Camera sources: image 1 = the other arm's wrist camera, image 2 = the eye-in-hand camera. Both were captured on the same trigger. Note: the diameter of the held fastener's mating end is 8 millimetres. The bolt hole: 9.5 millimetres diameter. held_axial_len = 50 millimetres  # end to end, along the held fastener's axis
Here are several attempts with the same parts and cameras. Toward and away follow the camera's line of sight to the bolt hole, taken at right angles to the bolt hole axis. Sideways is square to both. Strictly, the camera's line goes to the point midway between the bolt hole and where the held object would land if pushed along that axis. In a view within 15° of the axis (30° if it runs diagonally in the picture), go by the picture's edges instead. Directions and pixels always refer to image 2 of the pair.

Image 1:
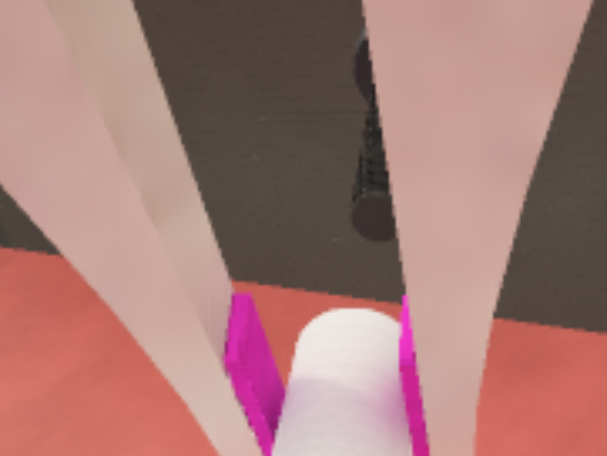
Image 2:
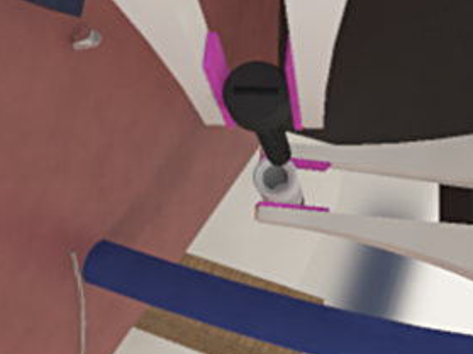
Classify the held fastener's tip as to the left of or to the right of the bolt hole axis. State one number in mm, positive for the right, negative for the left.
4
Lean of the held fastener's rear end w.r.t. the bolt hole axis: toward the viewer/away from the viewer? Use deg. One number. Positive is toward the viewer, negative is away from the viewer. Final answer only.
1
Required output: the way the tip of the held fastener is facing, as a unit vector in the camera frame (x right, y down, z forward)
[0.04, 0.22, 0.98]

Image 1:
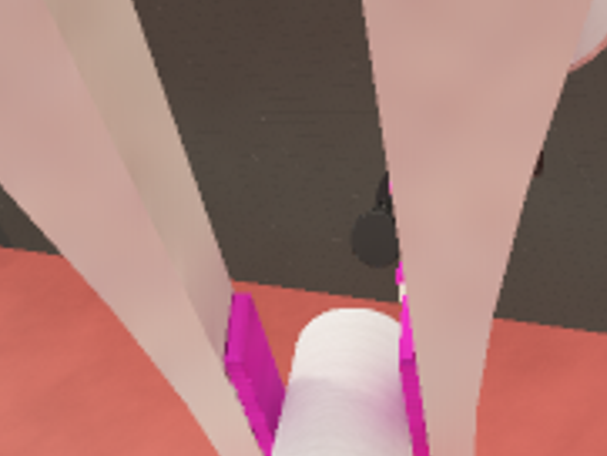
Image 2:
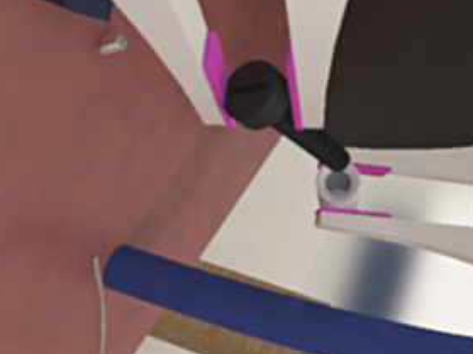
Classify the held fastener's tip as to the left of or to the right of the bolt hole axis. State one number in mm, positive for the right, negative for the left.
0
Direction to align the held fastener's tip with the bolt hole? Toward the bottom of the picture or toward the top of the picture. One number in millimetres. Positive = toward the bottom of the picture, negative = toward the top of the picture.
0
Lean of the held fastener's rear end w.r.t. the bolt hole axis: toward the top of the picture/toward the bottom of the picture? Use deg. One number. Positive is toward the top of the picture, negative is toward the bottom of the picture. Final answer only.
4
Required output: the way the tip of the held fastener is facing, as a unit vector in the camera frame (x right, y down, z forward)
[0.44, 0.27, 0.85]

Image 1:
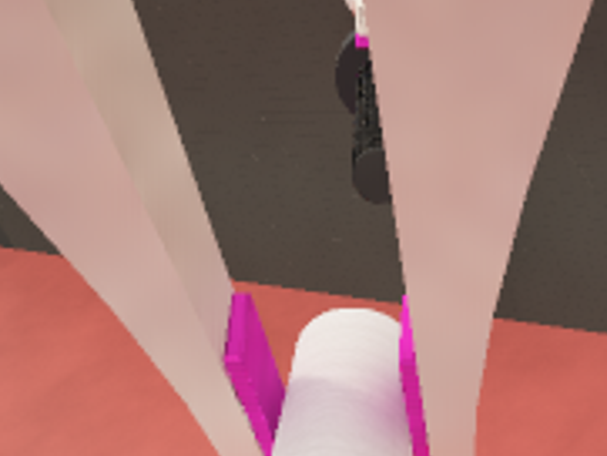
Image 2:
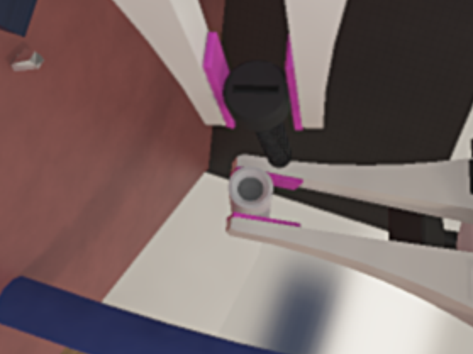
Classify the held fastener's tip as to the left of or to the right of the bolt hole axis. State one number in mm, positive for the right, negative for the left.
9
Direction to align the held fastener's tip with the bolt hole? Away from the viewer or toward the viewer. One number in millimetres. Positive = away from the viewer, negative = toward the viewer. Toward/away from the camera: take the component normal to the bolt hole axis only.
-1
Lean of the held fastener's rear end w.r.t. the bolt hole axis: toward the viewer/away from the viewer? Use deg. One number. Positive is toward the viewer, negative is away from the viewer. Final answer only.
6
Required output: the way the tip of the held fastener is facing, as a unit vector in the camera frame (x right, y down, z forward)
[0.04, 0.24, 0.97]

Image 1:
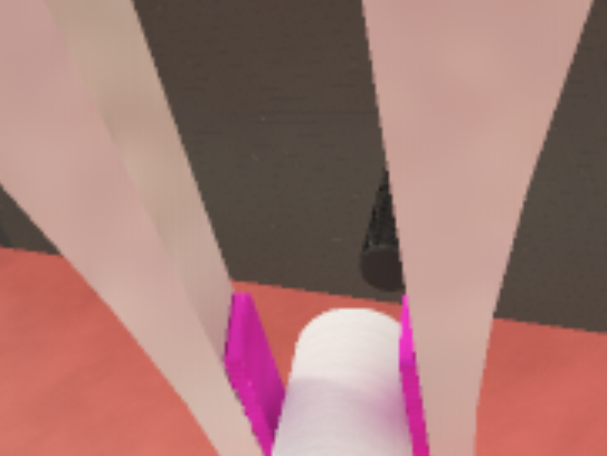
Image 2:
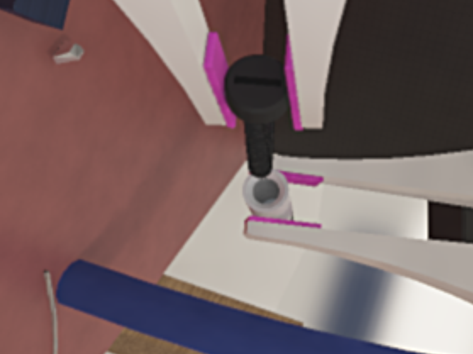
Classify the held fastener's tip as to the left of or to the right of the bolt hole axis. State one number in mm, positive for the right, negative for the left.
1
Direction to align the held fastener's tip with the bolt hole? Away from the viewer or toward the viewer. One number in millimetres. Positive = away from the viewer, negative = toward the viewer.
-2
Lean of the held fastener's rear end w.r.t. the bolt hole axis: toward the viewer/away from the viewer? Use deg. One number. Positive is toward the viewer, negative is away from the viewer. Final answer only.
-2
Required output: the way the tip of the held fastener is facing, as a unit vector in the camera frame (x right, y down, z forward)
[-0.09, 0.34, 0.94]

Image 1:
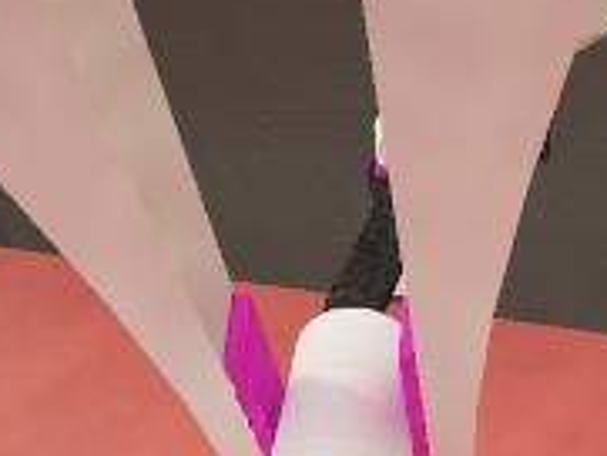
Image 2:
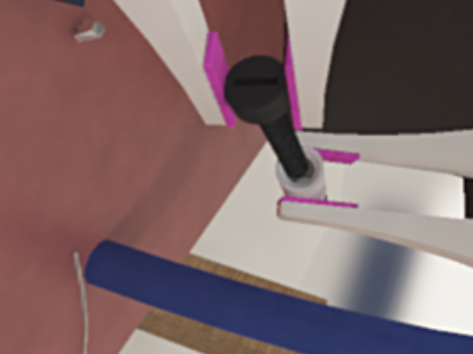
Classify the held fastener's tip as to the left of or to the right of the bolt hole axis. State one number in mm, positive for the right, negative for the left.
-1
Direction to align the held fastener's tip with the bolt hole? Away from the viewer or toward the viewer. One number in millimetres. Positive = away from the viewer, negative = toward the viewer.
2
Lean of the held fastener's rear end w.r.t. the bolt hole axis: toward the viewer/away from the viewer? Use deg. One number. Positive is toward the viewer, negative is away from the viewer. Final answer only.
-8
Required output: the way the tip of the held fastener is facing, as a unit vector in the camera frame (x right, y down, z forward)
[0.15, 0.34, 0.93]
